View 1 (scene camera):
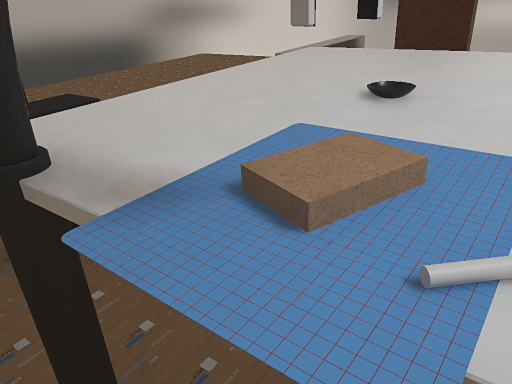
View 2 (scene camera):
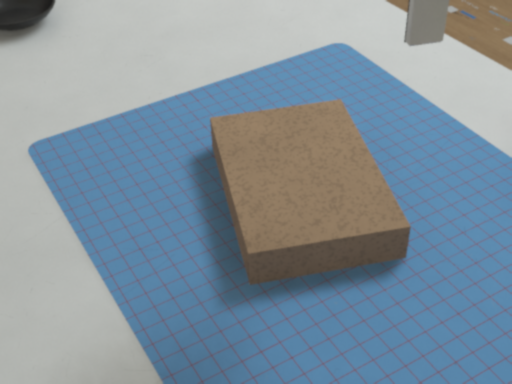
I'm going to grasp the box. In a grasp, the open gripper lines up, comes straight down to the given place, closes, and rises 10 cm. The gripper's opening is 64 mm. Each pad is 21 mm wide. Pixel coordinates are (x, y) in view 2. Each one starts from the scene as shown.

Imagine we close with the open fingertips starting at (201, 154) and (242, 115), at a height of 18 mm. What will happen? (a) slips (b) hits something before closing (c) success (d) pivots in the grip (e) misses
a

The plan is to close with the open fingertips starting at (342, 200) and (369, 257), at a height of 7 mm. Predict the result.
A finger hits the box on the way in.

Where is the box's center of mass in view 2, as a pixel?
(300, 182)
